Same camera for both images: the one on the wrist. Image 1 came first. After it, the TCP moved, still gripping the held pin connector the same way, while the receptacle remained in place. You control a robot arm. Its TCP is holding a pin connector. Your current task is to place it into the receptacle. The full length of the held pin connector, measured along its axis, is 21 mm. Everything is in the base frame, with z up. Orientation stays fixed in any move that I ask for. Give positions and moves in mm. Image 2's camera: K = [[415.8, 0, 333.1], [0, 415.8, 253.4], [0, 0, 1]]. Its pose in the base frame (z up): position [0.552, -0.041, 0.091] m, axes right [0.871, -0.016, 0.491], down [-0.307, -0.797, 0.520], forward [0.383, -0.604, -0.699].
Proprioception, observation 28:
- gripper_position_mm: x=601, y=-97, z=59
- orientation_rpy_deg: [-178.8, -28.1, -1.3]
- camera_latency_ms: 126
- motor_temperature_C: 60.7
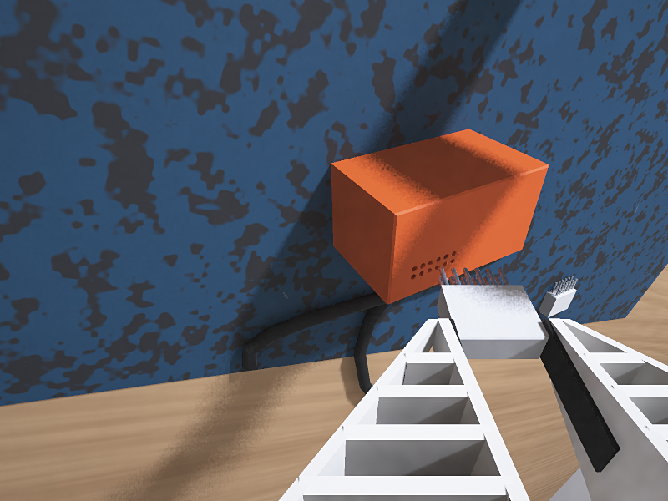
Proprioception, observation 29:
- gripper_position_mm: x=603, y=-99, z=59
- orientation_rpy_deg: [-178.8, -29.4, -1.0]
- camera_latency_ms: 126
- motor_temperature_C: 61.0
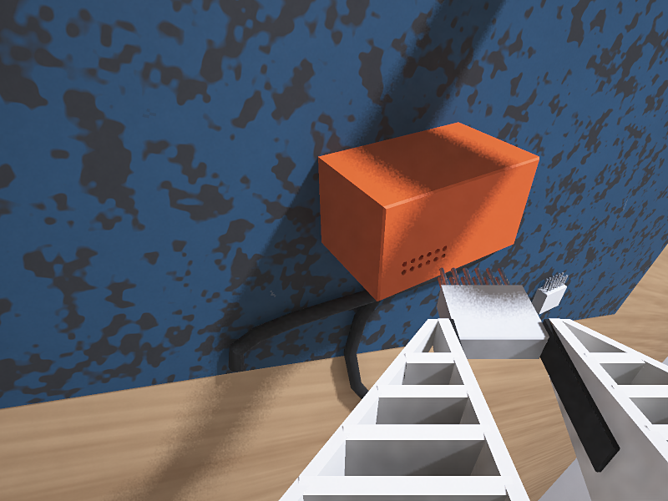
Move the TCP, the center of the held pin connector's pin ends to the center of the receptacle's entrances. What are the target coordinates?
x=603, y=-105, z=45

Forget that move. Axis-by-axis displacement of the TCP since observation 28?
x=2, y=-2, z=0

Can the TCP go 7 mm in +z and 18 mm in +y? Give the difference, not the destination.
x=0, y=18, z=7
